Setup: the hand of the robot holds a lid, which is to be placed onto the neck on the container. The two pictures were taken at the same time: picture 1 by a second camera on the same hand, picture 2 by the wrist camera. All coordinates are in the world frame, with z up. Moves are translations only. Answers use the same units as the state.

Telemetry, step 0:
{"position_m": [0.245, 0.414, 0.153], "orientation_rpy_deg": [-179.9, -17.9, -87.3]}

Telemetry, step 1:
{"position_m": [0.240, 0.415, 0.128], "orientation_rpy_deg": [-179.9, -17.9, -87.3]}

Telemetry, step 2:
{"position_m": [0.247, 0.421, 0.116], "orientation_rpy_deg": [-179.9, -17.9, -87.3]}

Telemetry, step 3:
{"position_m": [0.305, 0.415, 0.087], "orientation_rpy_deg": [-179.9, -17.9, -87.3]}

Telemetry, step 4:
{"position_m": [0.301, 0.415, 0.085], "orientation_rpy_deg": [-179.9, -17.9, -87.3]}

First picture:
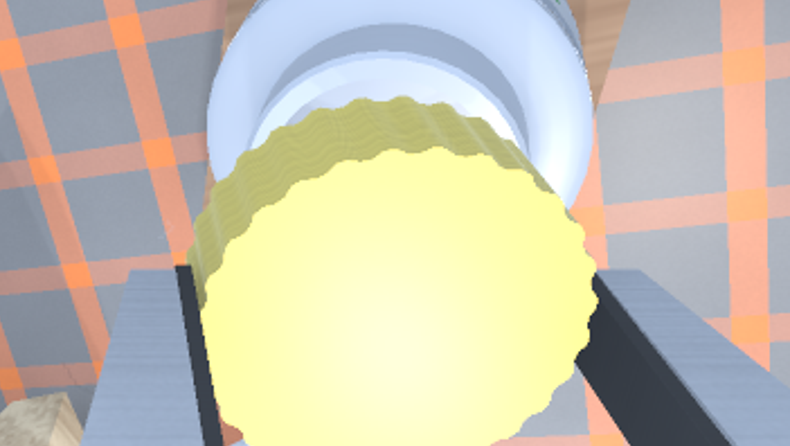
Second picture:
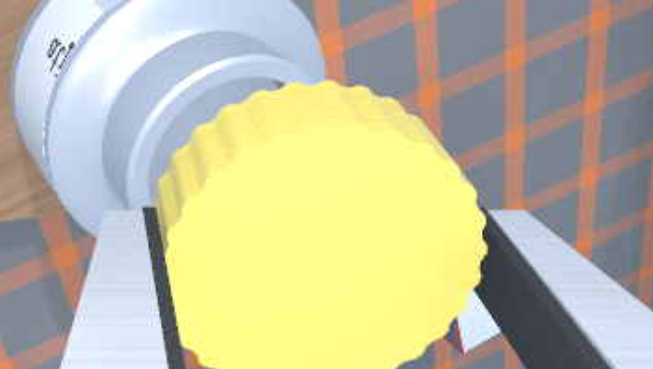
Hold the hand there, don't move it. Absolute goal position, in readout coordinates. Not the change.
[0.301, 0.415, 0.085]
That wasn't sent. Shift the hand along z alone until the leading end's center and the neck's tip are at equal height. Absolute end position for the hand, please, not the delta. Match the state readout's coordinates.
[0.301, 0.415, 0.062]
